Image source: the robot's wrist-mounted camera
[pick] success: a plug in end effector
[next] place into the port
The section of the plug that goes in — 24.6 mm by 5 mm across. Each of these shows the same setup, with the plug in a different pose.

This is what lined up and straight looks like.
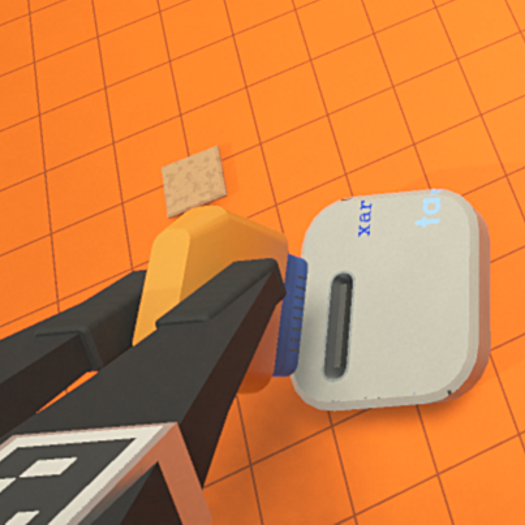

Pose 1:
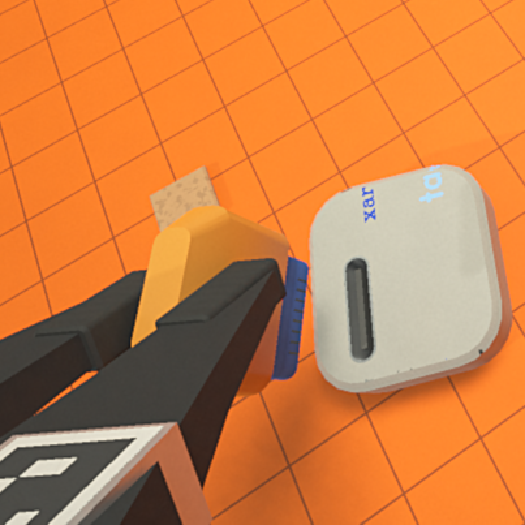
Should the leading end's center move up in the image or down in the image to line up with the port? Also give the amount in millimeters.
6 mm up

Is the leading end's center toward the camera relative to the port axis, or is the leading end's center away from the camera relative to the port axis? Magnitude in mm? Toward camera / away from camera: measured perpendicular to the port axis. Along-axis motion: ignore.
3 mm away

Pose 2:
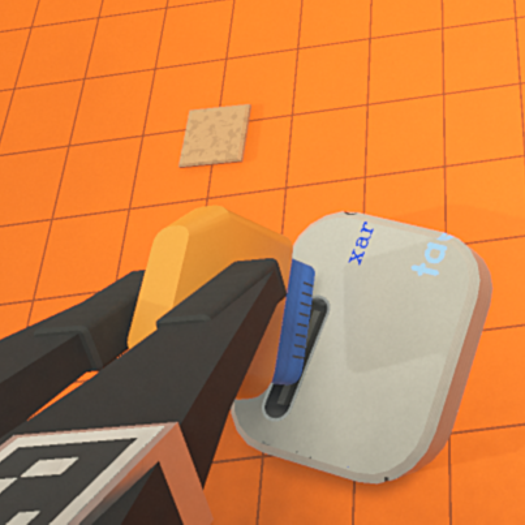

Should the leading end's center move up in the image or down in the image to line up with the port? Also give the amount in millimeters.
7 mm down

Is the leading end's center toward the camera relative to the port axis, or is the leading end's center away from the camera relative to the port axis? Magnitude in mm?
1 mm toward

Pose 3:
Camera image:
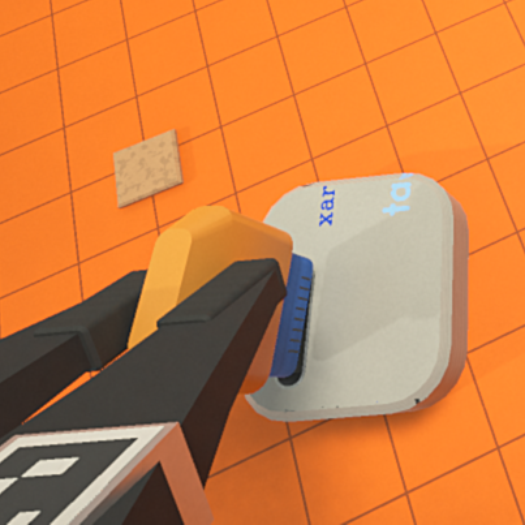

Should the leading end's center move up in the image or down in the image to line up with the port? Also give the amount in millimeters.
2 mm down

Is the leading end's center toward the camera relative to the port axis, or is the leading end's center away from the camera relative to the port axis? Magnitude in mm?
1 mm toward

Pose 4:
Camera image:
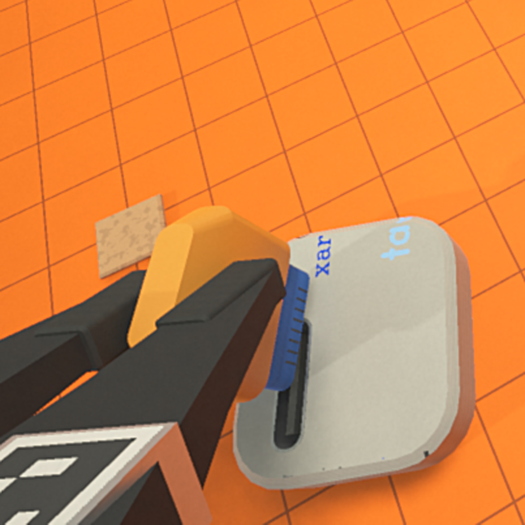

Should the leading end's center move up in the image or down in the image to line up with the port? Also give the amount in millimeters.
9 mm down

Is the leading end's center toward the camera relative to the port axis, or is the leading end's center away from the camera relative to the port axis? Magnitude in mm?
4 mm away

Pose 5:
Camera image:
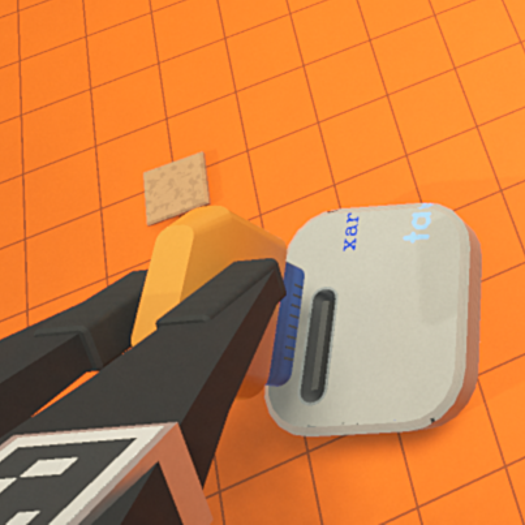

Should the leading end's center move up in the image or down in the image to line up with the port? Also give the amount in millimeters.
3 mm down

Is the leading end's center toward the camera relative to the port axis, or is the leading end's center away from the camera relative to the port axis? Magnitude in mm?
1 mm away

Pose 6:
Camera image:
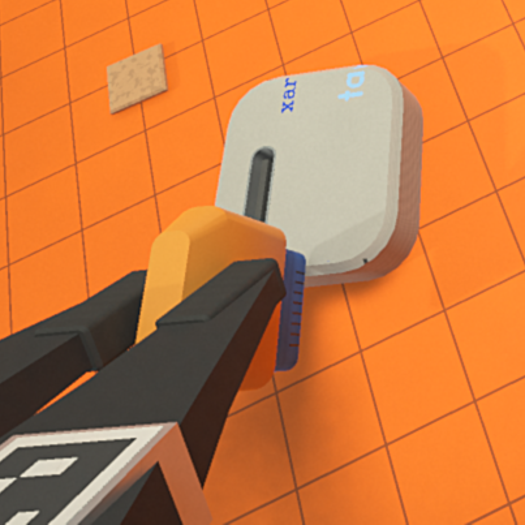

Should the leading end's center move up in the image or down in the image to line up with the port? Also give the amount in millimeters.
21 mm up

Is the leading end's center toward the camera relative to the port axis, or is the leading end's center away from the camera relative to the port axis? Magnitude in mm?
22 mm toward

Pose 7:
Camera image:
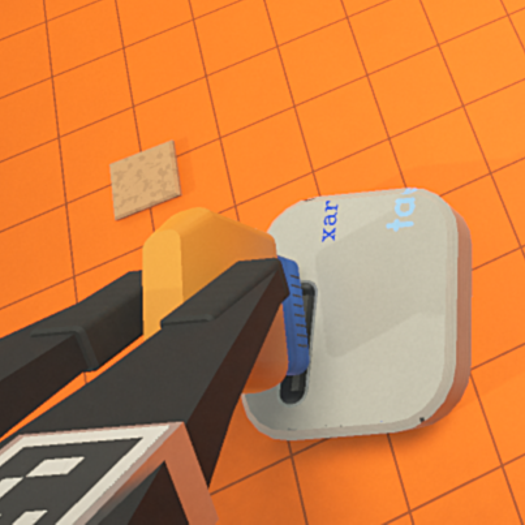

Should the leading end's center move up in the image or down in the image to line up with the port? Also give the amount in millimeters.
5 mm down

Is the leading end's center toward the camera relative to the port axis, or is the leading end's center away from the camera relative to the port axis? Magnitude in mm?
1 mm away
